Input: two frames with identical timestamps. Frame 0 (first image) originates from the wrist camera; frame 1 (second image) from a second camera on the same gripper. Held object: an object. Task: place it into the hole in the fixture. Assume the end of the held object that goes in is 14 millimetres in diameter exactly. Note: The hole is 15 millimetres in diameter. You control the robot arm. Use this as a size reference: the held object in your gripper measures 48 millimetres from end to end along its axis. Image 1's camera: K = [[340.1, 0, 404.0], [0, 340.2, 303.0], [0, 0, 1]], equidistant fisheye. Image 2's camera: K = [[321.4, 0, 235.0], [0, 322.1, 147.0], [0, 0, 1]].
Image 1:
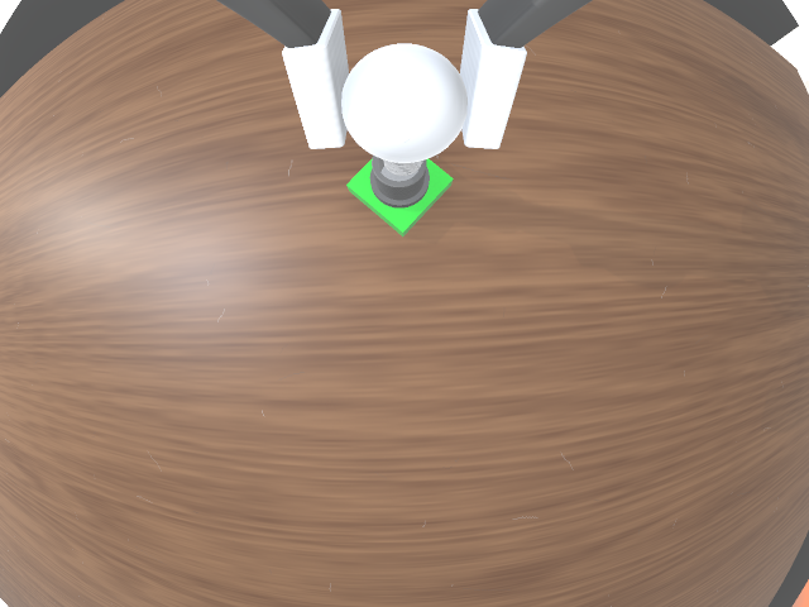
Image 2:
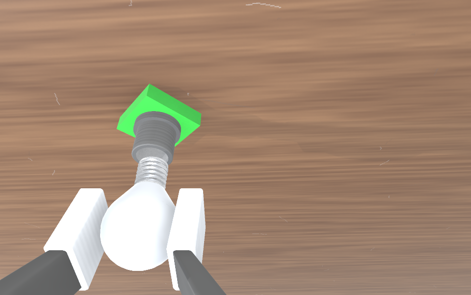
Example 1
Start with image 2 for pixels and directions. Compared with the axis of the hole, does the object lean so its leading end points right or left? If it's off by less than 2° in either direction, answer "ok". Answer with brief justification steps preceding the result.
Leading end at (153, 164)
30 mm back along its center line: (143, 224)
If it were straight, that would be at (142, 225)
The difference has a component of 0.5 px right
At about 2.52 px/mm, that's 0.5 / 2.52 = 0.2 mm
Its tail end leans asin(0.2 / 30) = 0° that way
=> ok
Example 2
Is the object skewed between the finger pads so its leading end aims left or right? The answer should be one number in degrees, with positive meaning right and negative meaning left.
-1
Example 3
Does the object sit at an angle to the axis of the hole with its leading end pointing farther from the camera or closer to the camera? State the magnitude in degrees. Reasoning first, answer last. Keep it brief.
If it were straight, the object would be seen about 56° from end-on
It's seen about 54° from end-on
Its tail end leans 56 - 54 = 2° closer to the camera, so its leading end points farther from the camera
=> 2° farther
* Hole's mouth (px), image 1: (399, 161)
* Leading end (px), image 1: (402, 158)
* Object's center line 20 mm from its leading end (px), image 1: (403, 127)
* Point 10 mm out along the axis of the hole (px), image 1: (398, 149)
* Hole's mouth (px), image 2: (152, 157)
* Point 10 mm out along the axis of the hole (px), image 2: (148, 175)
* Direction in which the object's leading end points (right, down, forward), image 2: [-0.02, -0.77, 0.64]
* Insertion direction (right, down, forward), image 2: [0.00, -0.79, 0.62]
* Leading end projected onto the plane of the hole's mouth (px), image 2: (155, 157)
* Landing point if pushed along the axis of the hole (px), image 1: (402, 163)
